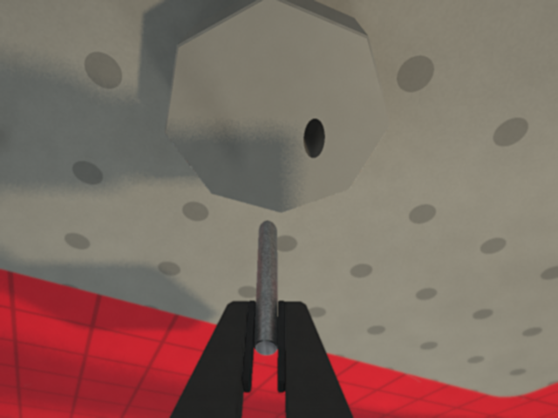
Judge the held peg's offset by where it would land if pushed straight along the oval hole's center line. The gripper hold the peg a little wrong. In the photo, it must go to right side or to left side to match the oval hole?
Right side

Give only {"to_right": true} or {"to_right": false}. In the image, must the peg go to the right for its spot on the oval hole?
{"to_right": true}

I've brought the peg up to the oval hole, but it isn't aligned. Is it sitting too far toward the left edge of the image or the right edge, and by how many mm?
The left edge, 11 mm

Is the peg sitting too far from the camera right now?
Yes

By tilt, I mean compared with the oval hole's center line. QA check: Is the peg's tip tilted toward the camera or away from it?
The tip is tilted 10.5° toward the camera.

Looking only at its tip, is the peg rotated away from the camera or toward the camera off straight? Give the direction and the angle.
Toward the camera, 10.5°

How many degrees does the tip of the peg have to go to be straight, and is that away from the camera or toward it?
10.5°, away from the camera

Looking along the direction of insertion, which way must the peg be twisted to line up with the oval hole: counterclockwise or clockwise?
counterclockwise
